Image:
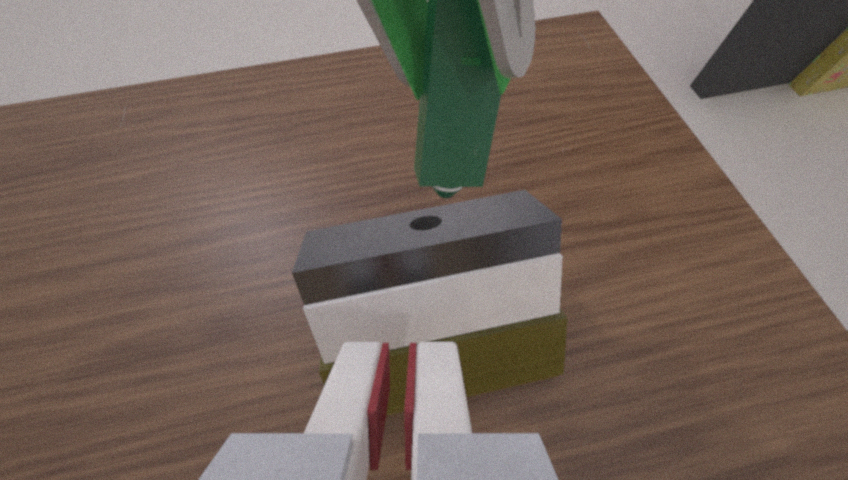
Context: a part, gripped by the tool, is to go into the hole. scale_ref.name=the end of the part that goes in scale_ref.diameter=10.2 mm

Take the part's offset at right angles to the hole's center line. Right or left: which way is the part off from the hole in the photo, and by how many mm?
Right, 7.6 mm
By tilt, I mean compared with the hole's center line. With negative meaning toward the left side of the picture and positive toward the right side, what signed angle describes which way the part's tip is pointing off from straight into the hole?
-13°
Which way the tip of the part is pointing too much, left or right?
It points too much to the left.
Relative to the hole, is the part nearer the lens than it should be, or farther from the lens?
Nearer
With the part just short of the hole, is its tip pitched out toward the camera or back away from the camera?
Back away from the camera
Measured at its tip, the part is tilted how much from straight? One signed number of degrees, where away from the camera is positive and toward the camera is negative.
+9°
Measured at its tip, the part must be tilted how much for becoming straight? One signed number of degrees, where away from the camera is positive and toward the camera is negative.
-9°
